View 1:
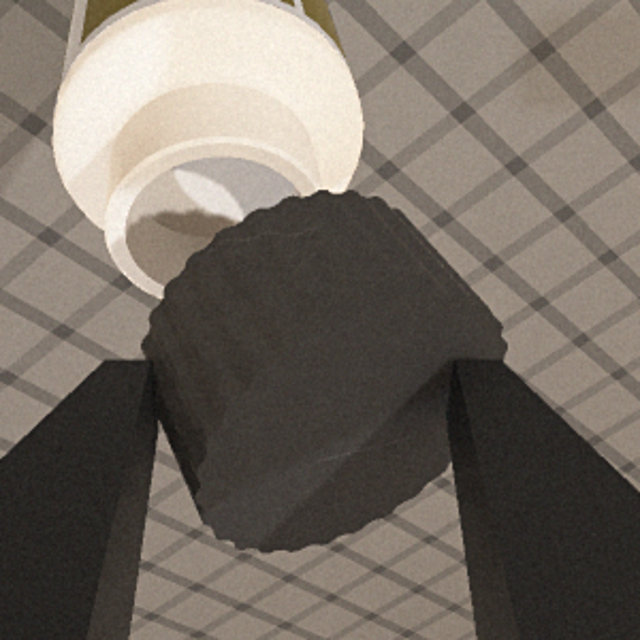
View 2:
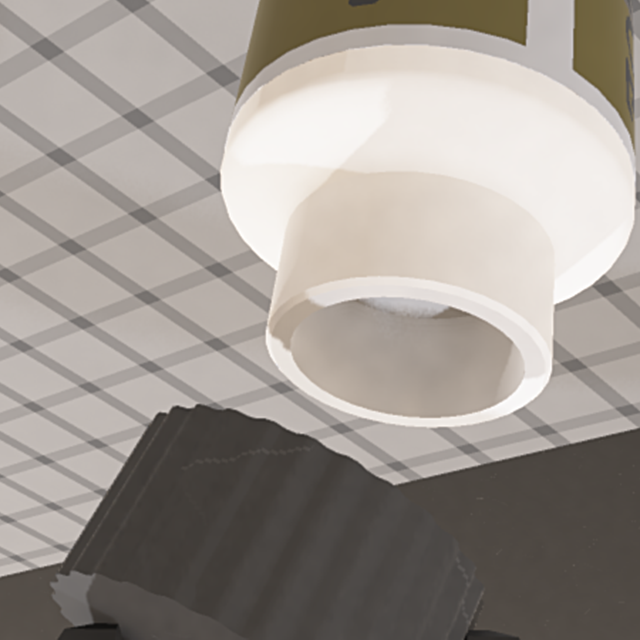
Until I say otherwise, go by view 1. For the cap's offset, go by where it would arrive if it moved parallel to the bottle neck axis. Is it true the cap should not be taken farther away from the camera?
No
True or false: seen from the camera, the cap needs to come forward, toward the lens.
False
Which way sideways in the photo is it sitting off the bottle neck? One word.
right
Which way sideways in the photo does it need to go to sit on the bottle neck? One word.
left
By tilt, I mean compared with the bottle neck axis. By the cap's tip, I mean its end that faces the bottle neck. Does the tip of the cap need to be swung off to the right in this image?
Yes.
